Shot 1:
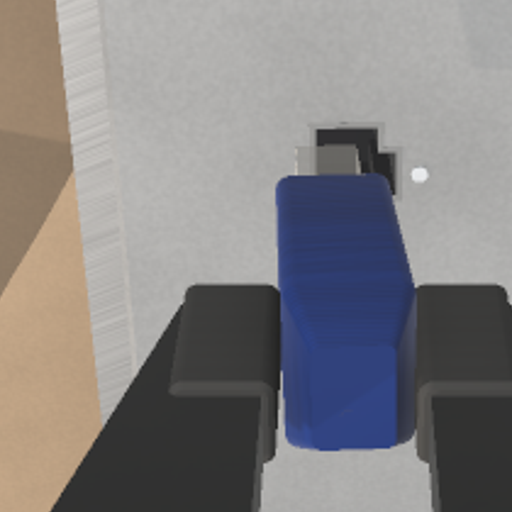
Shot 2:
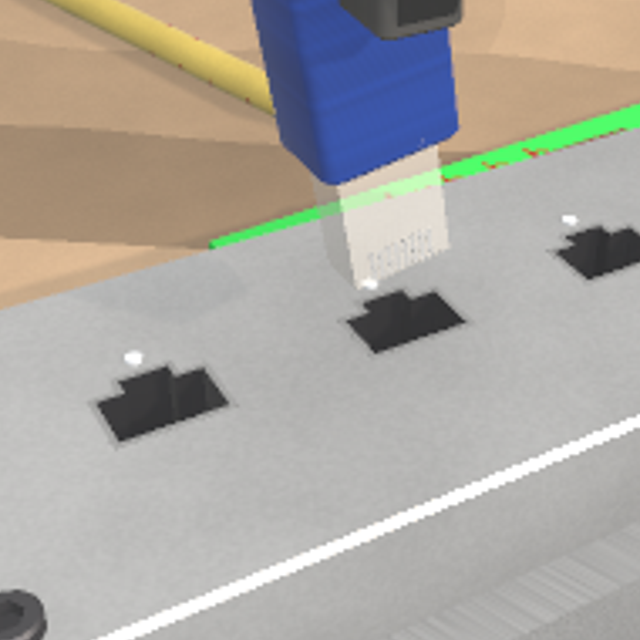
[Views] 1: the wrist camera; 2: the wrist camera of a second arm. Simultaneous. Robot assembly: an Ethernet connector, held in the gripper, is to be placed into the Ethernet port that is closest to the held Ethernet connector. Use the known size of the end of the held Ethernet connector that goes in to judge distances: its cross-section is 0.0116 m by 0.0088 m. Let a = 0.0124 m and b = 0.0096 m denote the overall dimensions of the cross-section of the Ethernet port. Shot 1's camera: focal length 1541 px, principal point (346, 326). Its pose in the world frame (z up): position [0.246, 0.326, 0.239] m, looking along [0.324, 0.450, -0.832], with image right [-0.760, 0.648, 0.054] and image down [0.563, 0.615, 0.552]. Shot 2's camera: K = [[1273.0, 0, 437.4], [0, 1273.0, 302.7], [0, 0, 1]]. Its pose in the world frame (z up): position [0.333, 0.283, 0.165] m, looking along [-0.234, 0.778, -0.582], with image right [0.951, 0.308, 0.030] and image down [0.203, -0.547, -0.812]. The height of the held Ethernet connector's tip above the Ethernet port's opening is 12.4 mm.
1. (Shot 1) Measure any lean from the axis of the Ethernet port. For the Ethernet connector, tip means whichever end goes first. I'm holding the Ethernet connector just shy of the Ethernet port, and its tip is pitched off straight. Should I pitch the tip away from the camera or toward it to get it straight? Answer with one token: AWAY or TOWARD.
TOWARD

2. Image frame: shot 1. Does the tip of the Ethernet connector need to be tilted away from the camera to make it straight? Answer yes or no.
no

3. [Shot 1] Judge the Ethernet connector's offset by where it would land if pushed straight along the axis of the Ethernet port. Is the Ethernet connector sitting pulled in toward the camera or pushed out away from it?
Pulled in toward the camera, 4.4 mm.

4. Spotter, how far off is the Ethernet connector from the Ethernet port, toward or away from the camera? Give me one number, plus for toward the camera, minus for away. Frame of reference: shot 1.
+4.4 mm

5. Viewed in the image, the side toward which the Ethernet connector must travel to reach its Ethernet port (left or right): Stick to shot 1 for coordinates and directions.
Right

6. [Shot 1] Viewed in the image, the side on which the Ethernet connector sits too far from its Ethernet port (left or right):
Left
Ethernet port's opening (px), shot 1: (346, 175)
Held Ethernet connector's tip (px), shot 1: (326, 194)
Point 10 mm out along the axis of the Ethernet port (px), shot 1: (351, 216)
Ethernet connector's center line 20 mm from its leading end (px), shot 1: (335, 263)
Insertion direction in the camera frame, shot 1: [-0.05, -0.55, 0.83]
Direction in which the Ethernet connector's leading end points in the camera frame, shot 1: [-0.06, -0.42, 0.91]
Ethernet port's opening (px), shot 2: (406, 321)
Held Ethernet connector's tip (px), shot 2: (388, 255)
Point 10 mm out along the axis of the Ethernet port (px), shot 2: (407, 250)
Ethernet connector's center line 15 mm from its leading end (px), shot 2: (370, 139)
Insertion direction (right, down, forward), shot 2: [-0.03, 0.81, 0.58]
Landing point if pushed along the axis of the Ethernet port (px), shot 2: (387, 345)
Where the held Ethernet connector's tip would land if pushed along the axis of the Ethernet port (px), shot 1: (321, 144)

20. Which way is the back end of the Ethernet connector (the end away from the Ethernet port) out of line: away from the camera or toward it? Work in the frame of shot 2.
Toward it
